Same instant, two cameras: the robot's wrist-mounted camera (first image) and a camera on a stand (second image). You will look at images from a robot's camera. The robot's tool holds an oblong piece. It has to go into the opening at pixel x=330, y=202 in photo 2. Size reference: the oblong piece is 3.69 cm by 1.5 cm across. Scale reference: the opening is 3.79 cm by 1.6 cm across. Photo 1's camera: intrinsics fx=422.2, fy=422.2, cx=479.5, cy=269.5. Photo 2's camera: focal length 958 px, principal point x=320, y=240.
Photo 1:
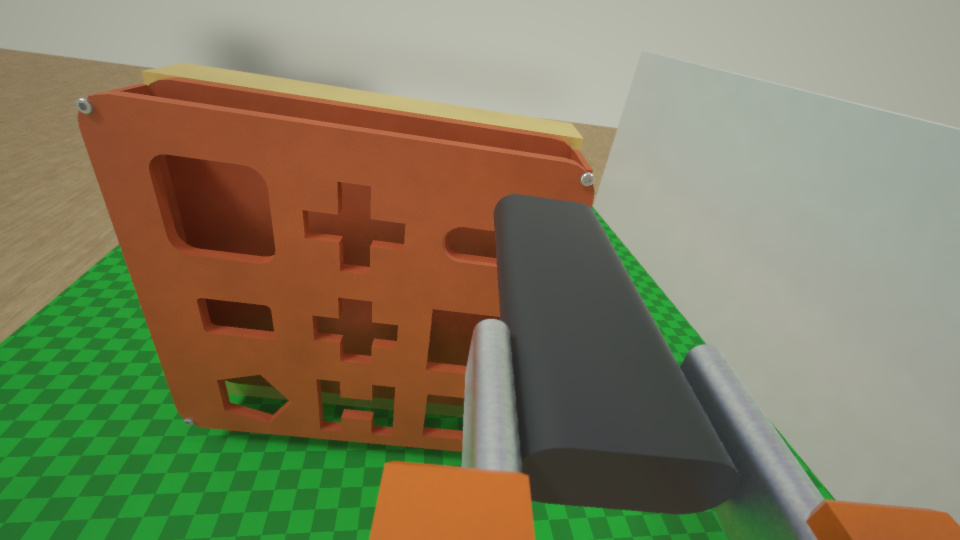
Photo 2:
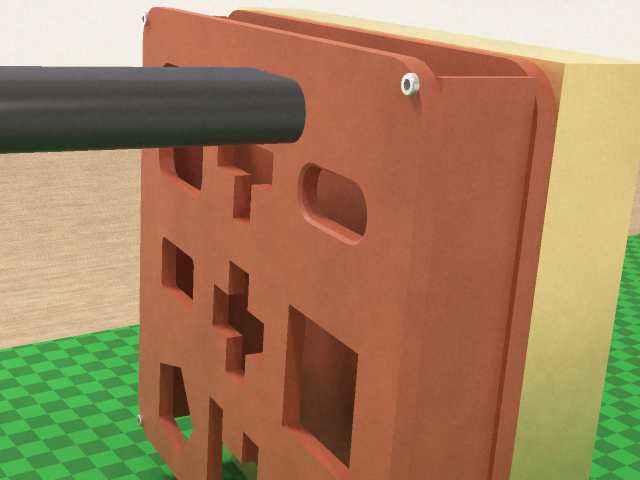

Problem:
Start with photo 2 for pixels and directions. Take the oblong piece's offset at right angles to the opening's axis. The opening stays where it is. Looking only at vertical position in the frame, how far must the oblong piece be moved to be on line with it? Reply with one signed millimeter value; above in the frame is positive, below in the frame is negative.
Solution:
-26.4 mm

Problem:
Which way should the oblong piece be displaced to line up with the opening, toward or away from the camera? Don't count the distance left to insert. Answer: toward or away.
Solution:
away

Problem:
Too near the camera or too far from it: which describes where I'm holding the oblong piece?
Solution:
Too near the camera.

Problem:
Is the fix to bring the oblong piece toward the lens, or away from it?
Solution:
Away from the lens, 22.2 mm.
